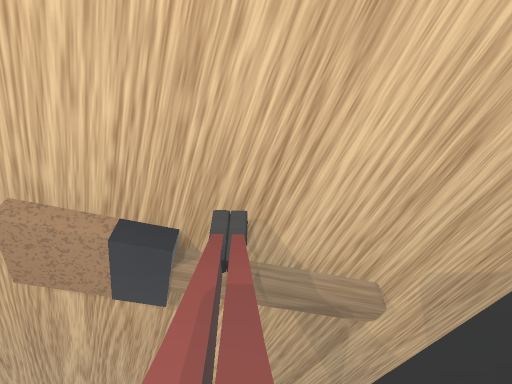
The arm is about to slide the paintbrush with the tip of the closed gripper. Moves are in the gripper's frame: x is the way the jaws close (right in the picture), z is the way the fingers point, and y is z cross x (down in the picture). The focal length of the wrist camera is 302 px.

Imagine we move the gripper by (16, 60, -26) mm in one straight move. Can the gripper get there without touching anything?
Yes.

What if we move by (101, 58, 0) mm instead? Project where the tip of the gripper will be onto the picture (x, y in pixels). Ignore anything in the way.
(427, 294)

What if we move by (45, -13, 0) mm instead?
(350, 196)

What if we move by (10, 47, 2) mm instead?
(253, 275)

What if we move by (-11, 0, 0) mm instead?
(203, 216)
